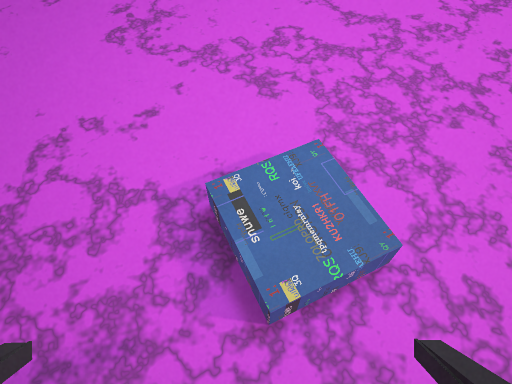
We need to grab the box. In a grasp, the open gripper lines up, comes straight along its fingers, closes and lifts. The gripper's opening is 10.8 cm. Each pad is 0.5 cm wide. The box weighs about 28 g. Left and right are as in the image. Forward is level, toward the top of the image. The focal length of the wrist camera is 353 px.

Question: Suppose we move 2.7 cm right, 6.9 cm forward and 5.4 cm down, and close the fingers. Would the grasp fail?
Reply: No

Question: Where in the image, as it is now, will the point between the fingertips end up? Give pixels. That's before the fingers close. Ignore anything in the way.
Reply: [290, 224]
